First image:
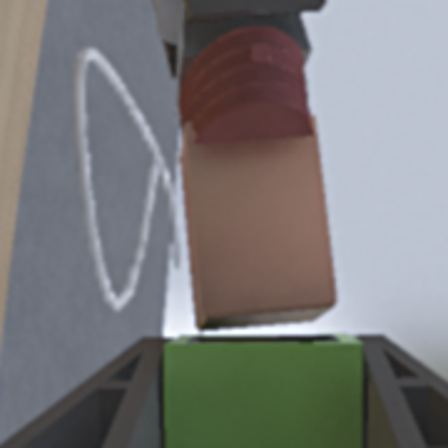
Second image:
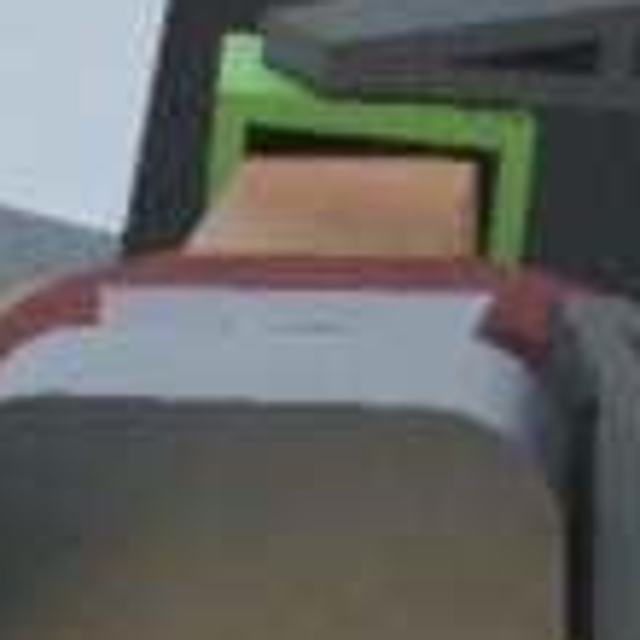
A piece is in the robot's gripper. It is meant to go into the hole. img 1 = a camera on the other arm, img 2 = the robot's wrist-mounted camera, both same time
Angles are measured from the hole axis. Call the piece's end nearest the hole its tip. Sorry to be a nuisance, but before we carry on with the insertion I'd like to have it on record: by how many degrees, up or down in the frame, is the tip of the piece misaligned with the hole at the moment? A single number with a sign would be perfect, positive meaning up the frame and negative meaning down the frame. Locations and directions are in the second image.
+4°
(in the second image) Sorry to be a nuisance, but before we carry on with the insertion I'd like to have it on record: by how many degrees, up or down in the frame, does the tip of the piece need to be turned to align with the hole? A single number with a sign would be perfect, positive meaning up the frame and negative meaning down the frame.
-4°
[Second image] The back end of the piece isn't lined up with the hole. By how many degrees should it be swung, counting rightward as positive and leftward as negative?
+9°
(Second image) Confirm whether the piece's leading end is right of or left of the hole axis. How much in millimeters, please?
0.1 mm right
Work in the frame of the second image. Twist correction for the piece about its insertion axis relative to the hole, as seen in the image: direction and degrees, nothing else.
clockwise 7°
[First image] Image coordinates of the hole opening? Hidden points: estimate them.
[263, 338]
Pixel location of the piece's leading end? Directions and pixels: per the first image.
[263, 320]
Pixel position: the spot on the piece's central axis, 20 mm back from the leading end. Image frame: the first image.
[248, 178]
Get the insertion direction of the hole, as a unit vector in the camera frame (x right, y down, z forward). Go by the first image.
[0.01, 1.00, -0.08]
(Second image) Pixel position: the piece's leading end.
[361, 268]
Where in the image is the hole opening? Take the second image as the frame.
[359, 262]
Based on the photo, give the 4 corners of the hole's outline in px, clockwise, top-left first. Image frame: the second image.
[255, 134], [490, 159], [460, 386], [229, 363]
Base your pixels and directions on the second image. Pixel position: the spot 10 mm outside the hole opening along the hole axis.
[364, 291]
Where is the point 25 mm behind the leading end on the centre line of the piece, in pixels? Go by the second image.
[318, 375]
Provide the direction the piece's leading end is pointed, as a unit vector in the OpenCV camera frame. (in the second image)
[0.19, -0.18, 0.97]
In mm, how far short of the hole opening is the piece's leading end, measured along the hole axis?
2.4 mm
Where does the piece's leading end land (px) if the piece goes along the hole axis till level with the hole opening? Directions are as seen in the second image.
[360, 261]
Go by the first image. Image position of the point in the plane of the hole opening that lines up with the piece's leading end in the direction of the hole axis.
[263, 338]
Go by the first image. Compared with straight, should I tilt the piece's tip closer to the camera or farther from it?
Farther from the camera.
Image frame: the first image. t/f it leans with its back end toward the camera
false
